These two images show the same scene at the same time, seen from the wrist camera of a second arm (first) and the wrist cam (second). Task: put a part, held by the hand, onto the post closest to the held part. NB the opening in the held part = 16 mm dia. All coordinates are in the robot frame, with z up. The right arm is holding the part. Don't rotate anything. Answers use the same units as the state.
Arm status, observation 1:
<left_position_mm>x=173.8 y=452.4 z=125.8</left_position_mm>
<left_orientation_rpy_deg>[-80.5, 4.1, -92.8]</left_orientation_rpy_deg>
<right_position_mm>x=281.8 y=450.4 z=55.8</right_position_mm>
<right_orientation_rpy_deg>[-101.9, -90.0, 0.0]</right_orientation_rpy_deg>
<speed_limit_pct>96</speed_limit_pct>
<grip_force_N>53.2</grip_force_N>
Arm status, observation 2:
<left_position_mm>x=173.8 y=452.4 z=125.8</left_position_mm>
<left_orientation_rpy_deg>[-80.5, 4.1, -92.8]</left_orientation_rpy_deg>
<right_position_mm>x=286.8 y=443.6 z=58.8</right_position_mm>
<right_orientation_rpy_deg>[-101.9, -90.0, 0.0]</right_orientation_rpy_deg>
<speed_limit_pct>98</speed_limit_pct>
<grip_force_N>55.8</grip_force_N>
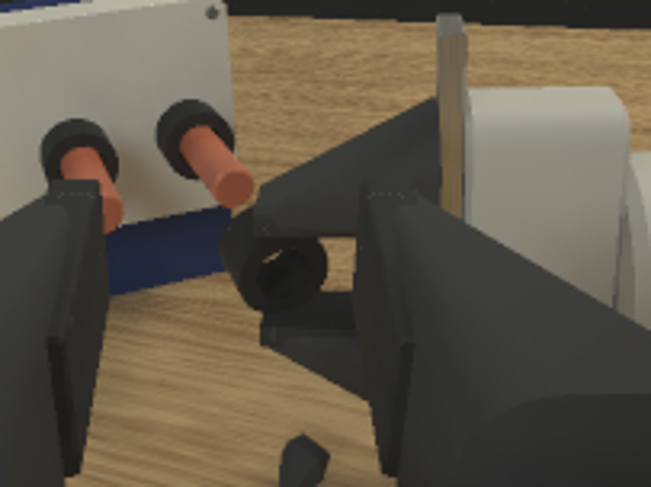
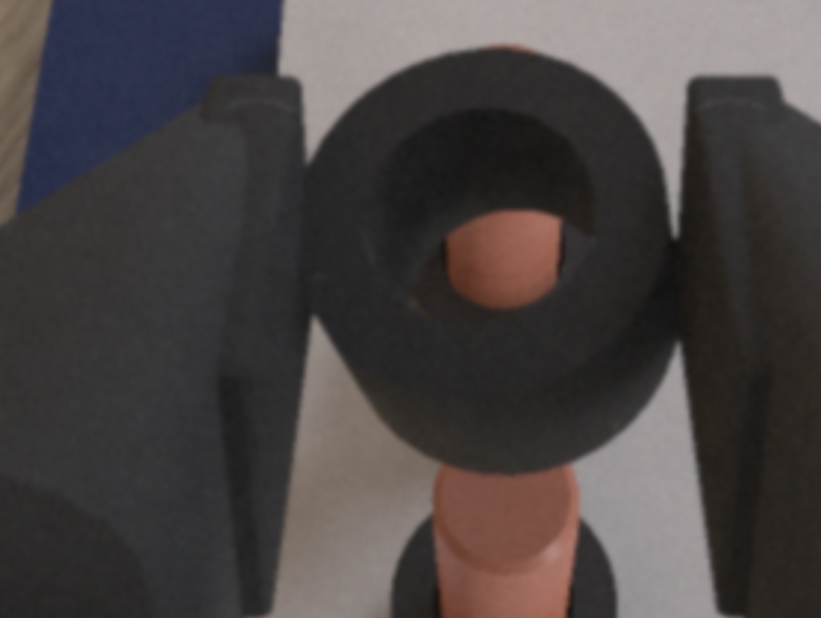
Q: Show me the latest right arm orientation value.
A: [-101.9, -90.0, 0.0]
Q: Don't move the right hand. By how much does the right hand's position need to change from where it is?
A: x=0.0 y=0.0 z=0.0
